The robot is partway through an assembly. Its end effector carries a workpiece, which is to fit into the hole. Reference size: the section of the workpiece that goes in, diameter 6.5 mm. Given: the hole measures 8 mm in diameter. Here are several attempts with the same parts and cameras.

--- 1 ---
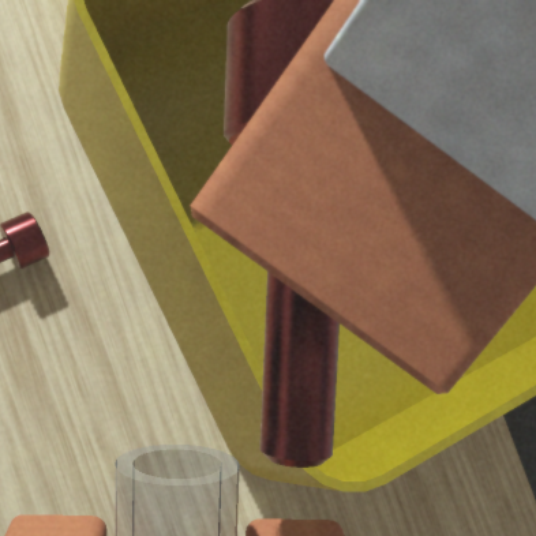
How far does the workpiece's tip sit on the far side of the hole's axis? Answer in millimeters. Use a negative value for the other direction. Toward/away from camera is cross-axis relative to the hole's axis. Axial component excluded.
1.6
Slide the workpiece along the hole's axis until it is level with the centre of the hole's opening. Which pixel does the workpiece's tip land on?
[295, 462]

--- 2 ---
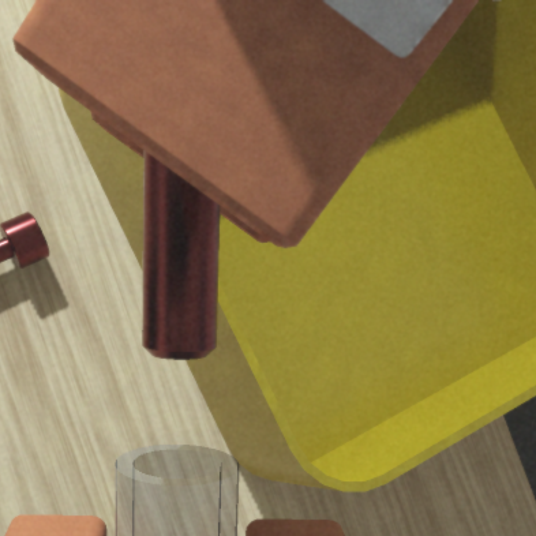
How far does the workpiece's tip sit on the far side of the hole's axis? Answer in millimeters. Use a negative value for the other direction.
0.0
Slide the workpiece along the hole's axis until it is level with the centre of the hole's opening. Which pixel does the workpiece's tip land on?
[177, 463]

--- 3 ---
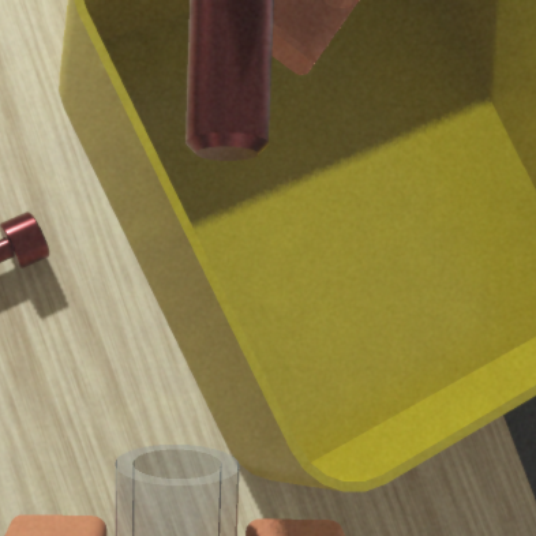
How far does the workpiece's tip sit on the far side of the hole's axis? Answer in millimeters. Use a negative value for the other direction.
-3.5
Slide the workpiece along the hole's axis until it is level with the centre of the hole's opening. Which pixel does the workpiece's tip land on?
[218, 478]

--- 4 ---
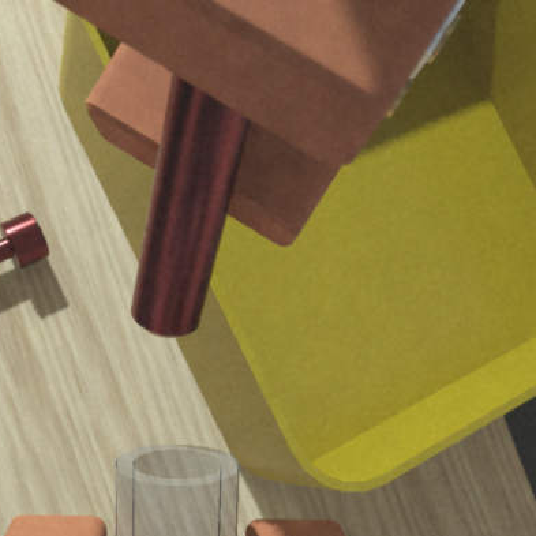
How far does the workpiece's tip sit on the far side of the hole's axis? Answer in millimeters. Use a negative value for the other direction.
3.9
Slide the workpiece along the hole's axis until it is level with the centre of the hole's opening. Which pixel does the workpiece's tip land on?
[162, 449]

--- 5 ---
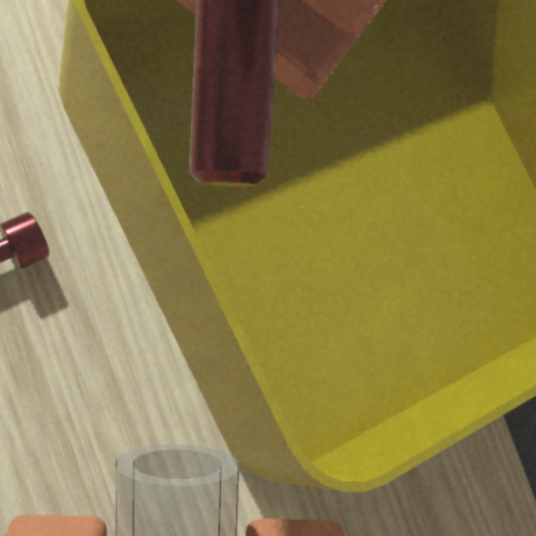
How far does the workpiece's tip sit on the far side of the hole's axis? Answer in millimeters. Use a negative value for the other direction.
-1.2
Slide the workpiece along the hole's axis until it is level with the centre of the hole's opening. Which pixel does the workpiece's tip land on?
[220, 469]

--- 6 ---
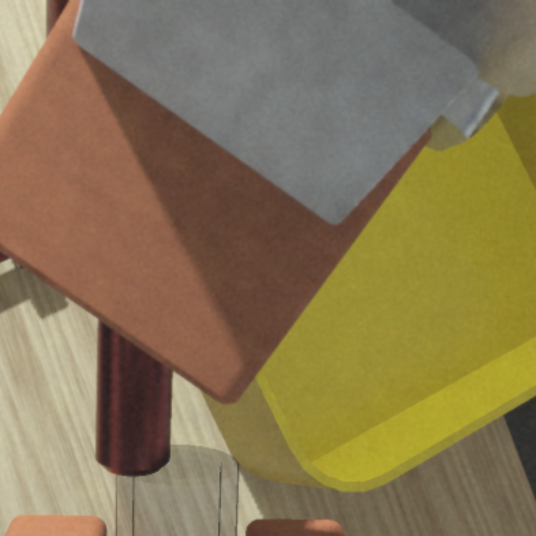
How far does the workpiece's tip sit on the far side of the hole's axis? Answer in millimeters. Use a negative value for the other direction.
-1.6
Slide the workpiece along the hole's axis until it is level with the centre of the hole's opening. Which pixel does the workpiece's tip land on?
[132, 468]

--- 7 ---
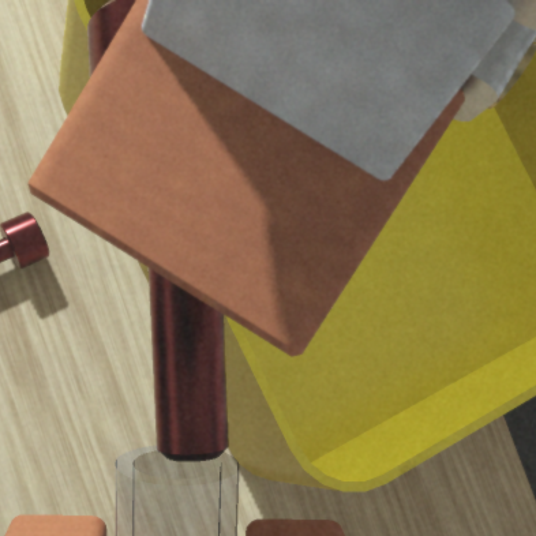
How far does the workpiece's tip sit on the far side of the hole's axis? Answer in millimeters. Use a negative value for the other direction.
0.2
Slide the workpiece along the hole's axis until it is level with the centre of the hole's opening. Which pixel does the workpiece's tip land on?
[193, 462]

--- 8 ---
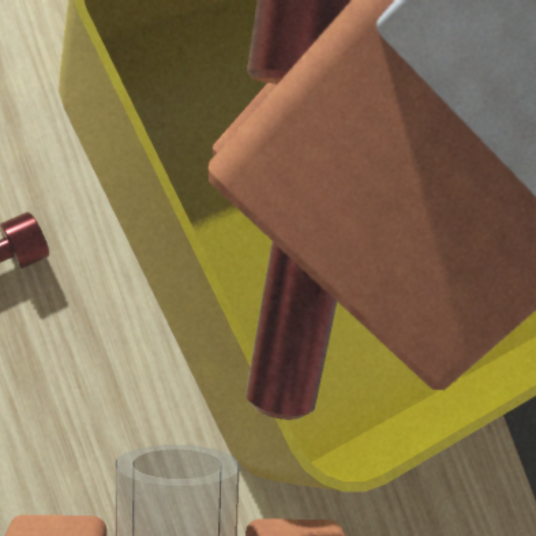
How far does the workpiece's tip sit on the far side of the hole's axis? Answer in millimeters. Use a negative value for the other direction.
4.0
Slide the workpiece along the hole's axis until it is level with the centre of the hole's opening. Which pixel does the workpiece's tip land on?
[276, 453]
